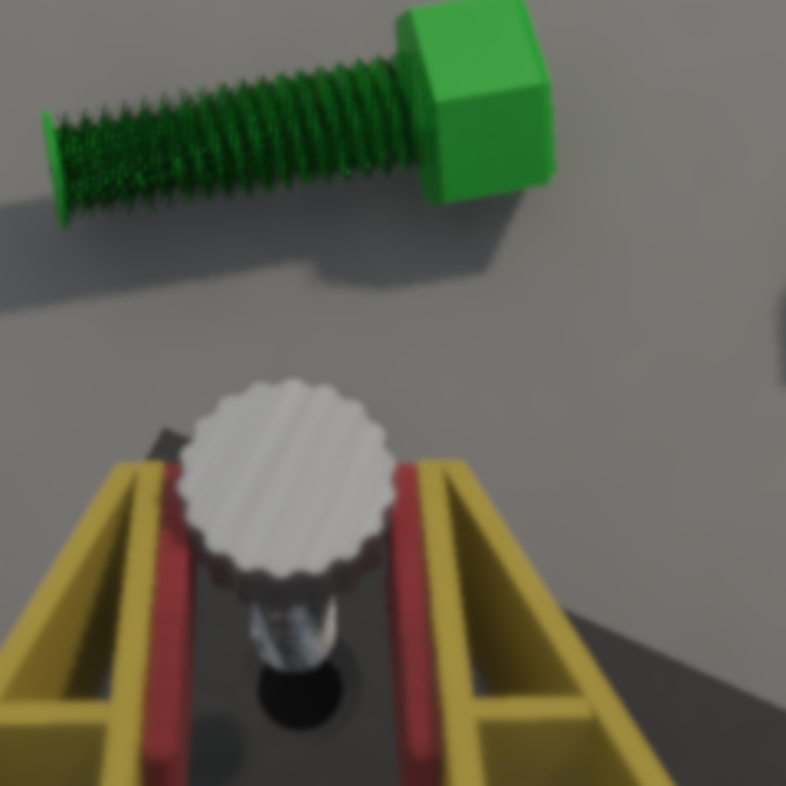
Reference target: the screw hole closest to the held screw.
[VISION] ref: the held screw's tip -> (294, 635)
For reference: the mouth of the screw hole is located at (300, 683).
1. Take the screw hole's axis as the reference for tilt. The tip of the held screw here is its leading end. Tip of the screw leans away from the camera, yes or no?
No

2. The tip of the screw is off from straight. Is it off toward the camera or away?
toward
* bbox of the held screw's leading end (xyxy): [255, 599, 332, 672]
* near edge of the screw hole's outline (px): (300, 727)
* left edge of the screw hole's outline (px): (256, 683)
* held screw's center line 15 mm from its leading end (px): (290, 545)
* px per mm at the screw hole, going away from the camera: 12.6
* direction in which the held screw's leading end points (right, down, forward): [0.01, 0.64, 0.77]

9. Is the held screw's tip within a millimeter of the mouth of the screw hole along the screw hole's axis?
no
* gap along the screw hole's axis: 11 mm
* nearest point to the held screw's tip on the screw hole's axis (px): (300, 636)
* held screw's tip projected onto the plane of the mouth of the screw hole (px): (294, 683)
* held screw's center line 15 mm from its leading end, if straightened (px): (293, 559)
